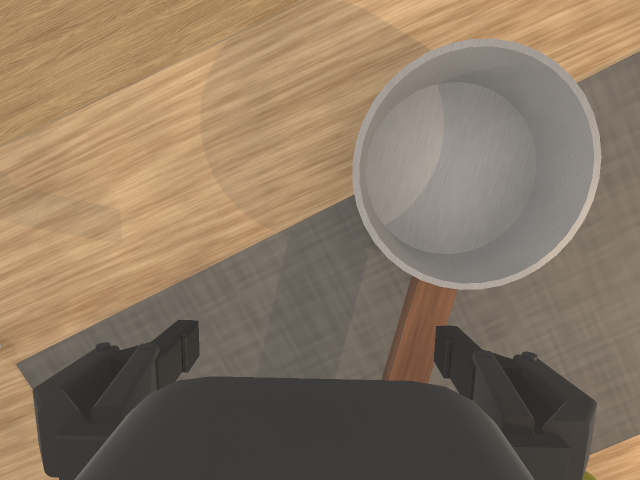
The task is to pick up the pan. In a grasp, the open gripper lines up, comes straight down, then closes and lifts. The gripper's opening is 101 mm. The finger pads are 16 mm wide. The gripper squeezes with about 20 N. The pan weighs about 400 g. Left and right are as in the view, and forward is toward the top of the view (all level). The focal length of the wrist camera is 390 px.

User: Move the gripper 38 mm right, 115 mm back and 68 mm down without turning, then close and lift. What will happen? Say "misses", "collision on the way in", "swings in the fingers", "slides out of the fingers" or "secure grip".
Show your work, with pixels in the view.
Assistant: Open fingertips: (300, 460) and (455, 464)
Their height above the table: 18 mm
Way in: clear.
The fingers overlap it by 22 mm from their tips.
Width at the pads: 22 mm
Once gripped, the pads press on it about 5° from head-on.
Weight: about 400 g
Center of mass: (451, 191), 179 mm horizontally from the middle of where it's gripped
That's more twist than the pads can resist.
Answer: swings in the fingers
